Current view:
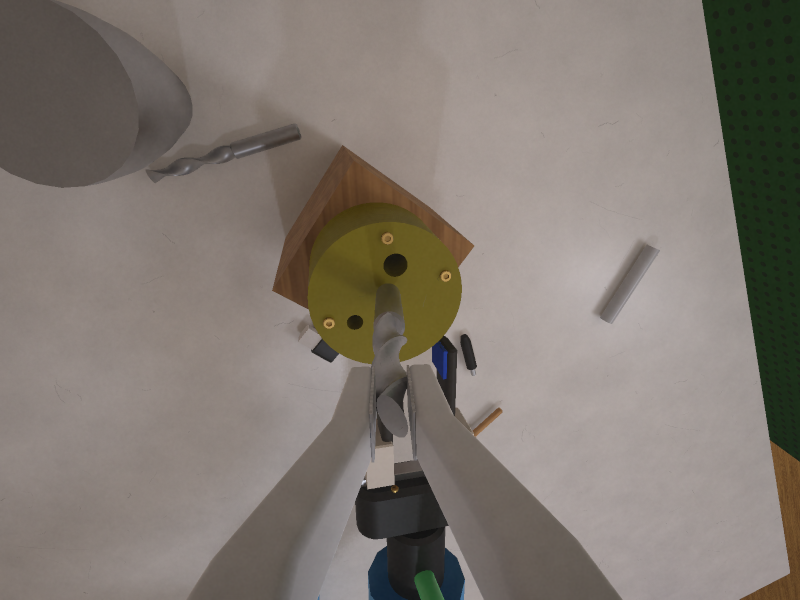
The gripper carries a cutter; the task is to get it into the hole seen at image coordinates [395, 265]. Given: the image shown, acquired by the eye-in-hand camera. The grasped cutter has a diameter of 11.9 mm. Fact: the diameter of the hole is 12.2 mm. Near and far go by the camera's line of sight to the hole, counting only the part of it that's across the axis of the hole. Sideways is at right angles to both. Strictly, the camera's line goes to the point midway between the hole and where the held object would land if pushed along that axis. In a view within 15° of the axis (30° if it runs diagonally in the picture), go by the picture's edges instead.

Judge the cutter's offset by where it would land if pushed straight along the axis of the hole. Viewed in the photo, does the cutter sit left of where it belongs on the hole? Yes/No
Yes

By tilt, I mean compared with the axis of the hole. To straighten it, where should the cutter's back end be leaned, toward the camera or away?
It should be leaned away from the camera.

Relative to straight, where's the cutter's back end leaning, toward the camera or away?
It's leaning toward the camera.

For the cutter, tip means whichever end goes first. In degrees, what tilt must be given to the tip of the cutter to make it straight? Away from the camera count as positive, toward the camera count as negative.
-12°

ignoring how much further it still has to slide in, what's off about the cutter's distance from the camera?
it's too far

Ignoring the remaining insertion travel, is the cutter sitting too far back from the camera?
Yes.

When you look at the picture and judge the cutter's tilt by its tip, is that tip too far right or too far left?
The tip is too far right.

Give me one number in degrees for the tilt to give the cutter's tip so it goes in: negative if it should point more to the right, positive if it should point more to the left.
+4°
